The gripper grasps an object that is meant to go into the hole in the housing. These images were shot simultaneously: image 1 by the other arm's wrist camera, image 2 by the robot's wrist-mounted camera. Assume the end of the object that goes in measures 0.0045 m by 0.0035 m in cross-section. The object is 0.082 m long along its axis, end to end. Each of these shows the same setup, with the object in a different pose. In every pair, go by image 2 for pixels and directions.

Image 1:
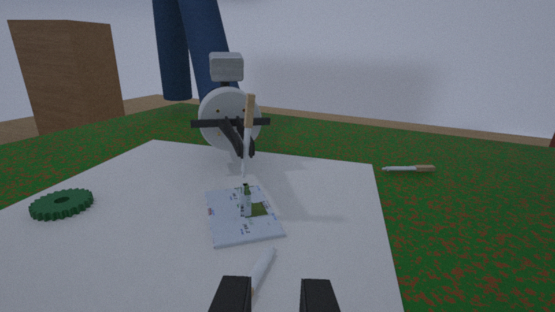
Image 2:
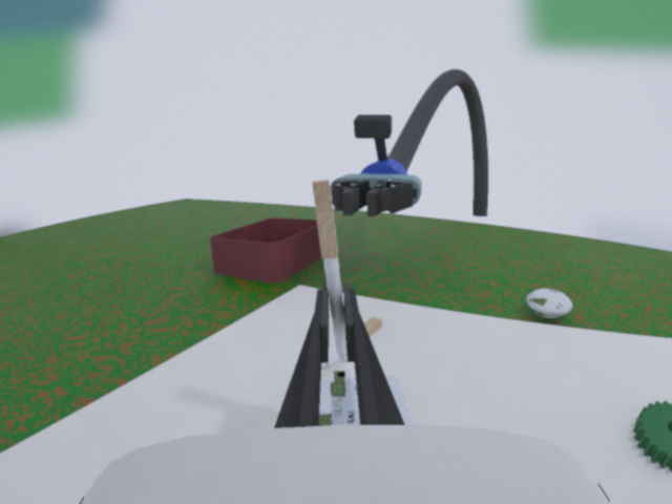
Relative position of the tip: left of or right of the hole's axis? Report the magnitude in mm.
Right, 1 mm
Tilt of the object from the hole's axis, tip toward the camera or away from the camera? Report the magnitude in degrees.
0°

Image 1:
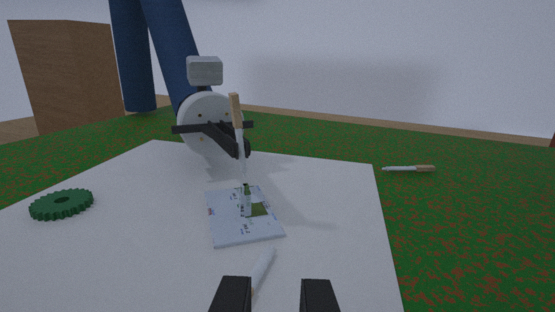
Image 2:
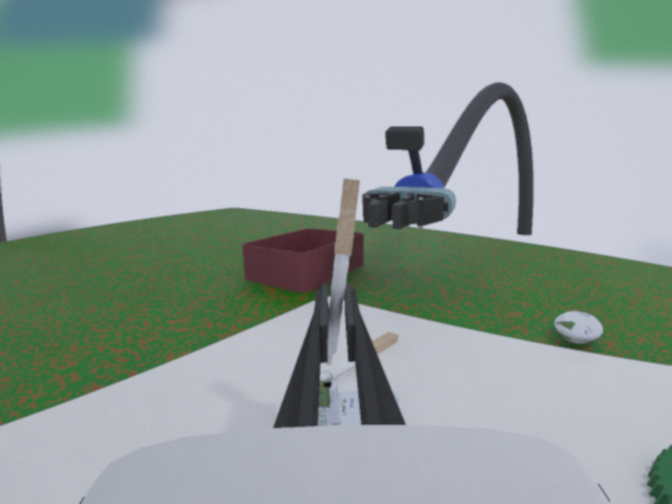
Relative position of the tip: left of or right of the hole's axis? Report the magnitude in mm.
Right, 1 mm
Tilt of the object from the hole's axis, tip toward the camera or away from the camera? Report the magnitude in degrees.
Toward, 3°

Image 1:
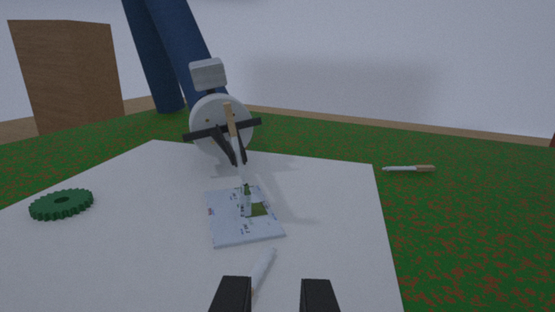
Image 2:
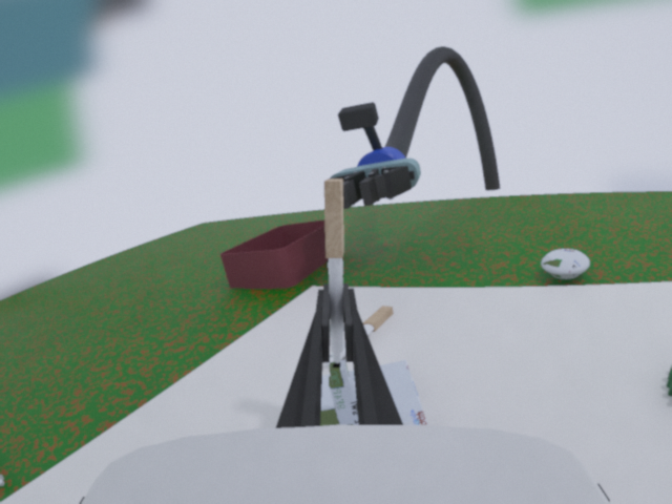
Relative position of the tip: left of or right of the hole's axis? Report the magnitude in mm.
Right, 1 mm
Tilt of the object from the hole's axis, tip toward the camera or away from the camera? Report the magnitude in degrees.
Away, 3°

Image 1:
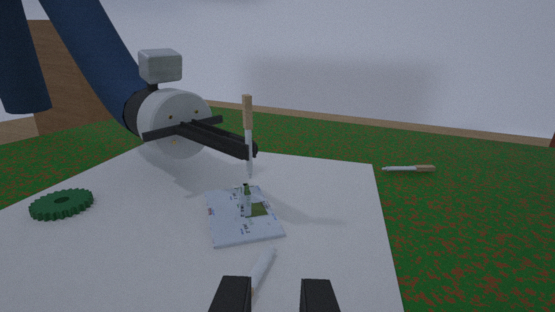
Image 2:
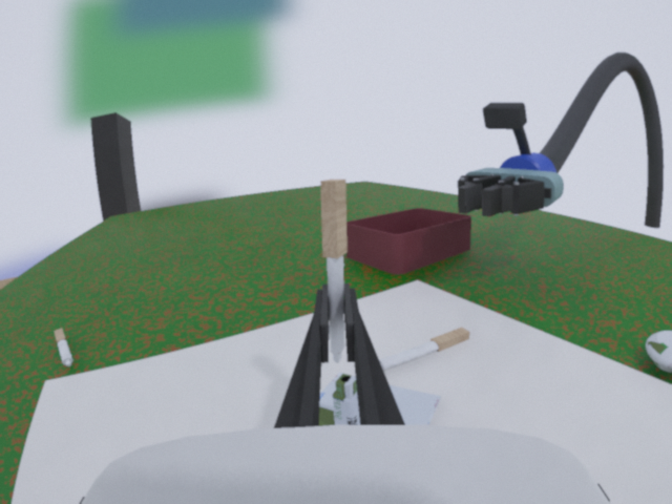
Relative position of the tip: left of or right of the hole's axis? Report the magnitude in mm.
Left, 3 mm
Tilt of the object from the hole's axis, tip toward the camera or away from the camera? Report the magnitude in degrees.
0°
